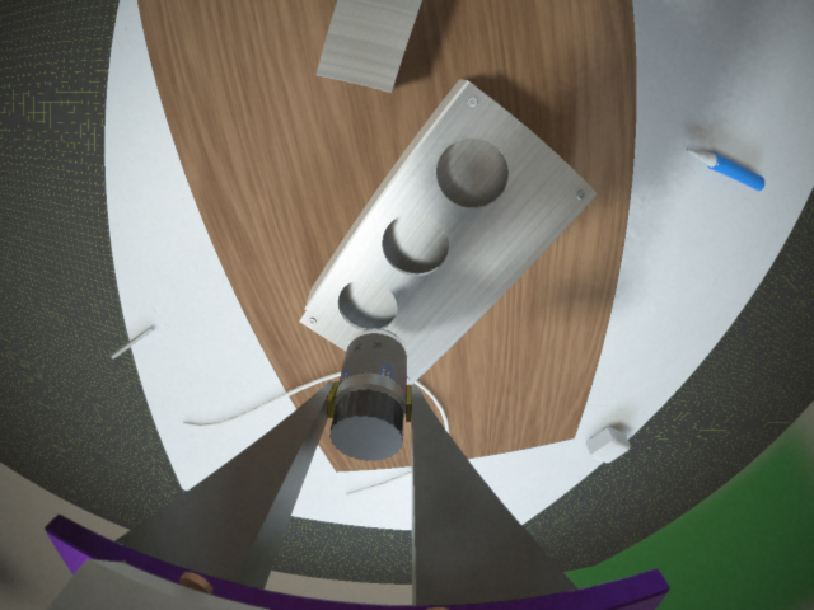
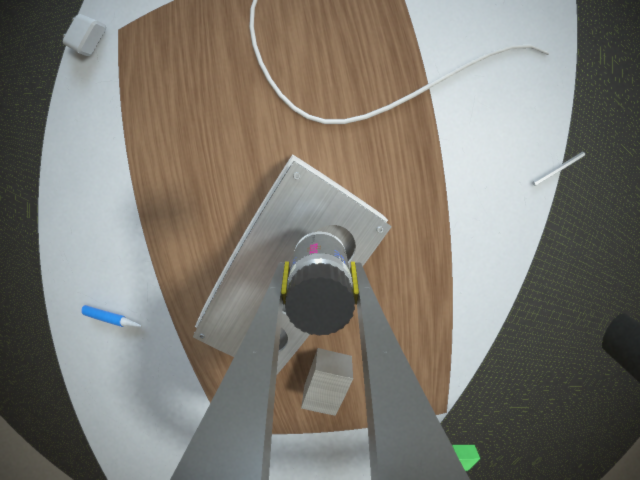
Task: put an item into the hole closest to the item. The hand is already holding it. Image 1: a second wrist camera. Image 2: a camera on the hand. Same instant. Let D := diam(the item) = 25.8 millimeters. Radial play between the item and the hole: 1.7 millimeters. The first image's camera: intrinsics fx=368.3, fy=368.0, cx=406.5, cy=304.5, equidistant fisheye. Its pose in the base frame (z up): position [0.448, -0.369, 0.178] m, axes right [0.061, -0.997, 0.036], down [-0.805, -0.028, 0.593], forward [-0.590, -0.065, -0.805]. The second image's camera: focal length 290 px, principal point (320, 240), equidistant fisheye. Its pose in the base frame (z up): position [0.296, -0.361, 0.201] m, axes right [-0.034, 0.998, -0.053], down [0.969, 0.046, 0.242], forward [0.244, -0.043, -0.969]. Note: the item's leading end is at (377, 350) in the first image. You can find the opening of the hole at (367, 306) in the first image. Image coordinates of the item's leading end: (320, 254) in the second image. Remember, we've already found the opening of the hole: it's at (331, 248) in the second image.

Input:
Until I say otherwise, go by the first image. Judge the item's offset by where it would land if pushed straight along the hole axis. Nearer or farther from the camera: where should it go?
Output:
nearer
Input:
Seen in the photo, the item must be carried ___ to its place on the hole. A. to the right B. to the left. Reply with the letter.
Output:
B
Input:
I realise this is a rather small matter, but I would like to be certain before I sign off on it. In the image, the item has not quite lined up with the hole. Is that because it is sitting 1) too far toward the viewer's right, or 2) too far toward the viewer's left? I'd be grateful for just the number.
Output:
1
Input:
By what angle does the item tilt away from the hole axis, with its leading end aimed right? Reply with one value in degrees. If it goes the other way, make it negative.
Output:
-6
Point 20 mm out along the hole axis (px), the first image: (357, 330)
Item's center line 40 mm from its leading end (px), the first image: (368, 420)
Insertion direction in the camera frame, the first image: [0.11, -0.50, 0.86]
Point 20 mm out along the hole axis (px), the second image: (336, 262)
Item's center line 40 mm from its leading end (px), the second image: (320, 295)
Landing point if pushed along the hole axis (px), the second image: (315, 238)
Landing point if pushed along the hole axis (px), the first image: (386, 319)
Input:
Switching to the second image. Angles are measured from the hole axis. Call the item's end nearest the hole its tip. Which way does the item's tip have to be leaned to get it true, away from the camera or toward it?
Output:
Toward
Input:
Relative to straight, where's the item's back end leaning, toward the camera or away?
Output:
It's leaning toward the camera.
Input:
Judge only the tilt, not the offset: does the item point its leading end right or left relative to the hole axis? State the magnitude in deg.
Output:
Right, 5 deg
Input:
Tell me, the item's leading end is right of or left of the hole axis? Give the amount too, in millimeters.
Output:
Left, 7 mm
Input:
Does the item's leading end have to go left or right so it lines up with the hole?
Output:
Right
